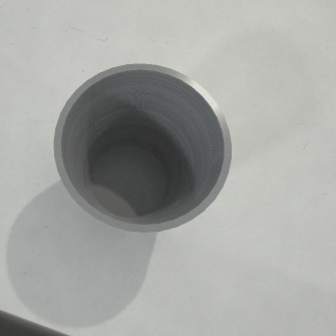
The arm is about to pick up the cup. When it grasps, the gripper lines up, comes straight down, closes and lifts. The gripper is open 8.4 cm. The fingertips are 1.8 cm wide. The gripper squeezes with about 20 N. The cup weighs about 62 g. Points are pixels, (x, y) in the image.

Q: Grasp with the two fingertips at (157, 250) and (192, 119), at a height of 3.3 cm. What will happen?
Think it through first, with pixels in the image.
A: Way in: clear.
The fingers overlap it by 4.3 cm from their tips.
Width at the pads: 7.2 cm
Once gripped, the pads press on it about 15° from head-on.
Weight: about 62 g
Center of mass: (133, 167), 2.8 cm horizontally from the middle of where it's gripped
The pads can hold that.
Answer: It's held firmly, and lifts cleanly.
